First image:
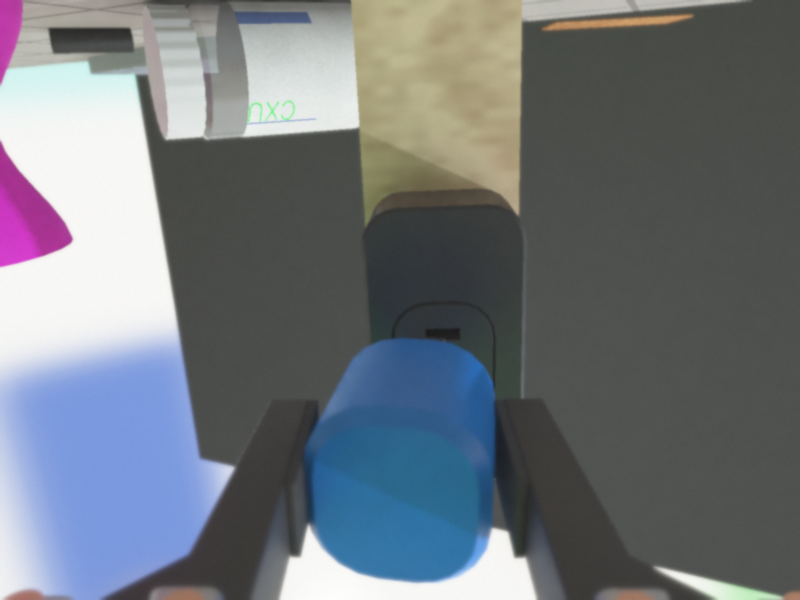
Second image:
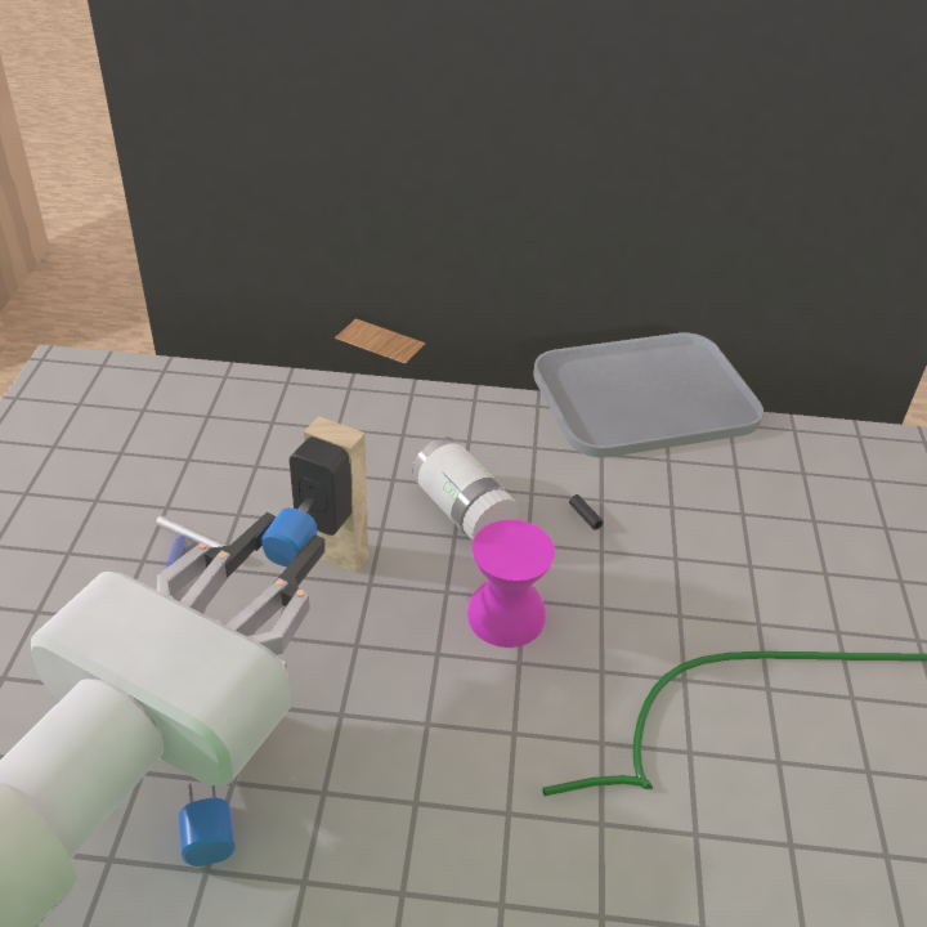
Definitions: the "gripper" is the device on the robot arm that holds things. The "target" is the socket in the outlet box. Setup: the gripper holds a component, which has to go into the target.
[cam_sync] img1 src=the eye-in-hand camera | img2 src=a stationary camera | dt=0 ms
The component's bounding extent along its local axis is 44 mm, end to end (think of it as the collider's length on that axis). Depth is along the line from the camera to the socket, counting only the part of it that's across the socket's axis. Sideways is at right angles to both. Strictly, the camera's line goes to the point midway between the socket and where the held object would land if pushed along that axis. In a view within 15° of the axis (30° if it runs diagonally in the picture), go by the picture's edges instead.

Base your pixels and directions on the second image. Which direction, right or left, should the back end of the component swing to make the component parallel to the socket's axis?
Left
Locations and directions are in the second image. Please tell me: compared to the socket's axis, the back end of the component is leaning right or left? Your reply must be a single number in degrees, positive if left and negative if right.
-5.5
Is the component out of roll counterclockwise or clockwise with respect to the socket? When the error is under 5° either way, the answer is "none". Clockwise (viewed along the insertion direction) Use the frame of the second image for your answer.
none
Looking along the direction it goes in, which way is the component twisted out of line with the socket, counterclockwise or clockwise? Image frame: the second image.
It's twisted 2.0° clockwise out of line.
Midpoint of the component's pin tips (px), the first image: [428, 369]
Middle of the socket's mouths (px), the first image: [443, 361]
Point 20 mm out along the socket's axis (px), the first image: [446, 407]
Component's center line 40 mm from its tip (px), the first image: [399, 488]
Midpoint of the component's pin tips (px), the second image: [311, 505]
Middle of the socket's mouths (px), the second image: [313, 495]
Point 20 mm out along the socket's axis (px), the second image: [296, 514]
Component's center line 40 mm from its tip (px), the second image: [283, 547]
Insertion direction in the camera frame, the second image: [0.44, -0.58, 0.68]
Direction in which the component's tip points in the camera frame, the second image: [0.34, -0.62, 0.71]
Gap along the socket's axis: 7.2 mm
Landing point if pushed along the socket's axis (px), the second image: [317, 498]
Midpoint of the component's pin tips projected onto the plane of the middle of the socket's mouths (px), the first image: [428, 354]
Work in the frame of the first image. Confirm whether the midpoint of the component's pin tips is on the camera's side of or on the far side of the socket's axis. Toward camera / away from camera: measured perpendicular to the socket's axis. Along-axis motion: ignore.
Camera's side
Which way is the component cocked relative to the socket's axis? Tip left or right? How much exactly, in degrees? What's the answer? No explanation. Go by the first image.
Right, 6.1°
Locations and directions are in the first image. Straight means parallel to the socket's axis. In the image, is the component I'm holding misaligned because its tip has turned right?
Yes
